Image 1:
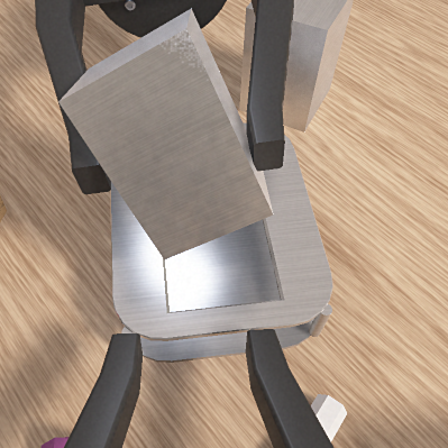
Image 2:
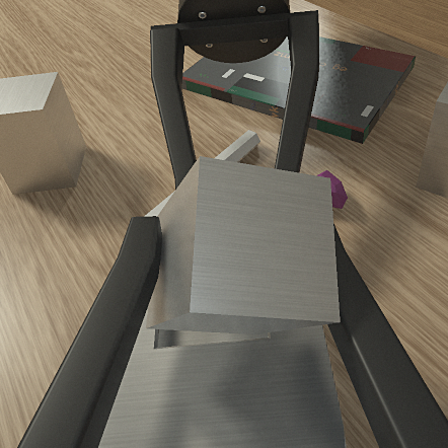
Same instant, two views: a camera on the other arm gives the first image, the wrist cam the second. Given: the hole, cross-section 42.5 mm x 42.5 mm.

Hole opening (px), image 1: (218, 256)
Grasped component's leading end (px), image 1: (215, 209)
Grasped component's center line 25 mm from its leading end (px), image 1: (183, 150)
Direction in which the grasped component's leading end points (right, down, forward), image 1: [0.46, 0.73, 0.52]
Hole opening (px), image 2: (211, 292)
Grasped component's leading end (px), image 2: (204, 274)
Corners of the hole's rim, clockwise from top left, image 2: (163, 255), (257, 246), (267, 336), (156, 346)
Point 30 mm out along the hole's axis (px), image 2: (201, 247)
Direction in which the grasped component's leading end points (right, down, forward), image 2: [-0.33, 0.39, 0.86]
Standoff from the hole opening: 22 mm
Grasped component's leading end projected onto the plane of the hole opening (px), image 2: (211, 306)
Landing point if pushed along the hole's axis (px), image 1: (215, 242)
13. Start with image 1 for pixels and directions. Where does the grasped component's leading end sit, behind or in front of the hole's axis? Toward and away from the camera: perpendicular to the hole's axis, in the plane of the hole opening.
Behind
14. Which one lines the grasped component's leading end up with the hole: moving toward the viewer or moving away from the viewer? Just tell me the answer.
Toward
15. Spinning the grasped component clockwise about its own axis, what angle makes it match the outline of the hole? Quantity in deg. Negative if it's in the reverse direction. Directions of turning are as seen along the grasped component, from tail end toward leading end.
-1
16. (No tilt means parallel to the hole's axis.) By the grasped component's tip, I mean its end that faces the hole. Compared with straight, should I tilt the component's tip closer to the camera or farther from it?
Farther from the camera.
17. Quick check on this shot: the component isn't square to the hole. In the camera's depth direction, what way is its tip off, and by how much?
Toward the camera, 23°
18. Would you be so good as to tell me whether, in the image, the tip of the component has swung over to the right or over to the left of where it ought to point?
It has swung 26° over to the right.
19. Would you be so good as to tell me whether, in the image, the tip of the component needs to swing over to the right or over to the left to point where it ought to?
It needs to swing 26° over to the left.
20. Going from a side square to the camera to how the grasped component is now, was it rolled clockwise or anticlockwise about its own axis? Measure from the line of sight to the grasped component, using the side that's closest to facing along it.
Clockwise
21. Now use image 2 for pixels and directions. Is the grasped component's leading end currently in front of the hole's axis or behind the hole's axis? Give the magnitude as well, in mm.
In front, 7 mm
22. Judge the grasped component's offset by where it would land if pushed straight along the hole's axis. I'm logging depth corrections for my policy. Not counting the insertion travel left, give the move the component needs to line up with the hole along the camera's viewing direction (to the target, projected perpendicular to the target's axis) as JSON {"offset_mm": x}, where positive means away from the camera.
{"offset_mm": 7}
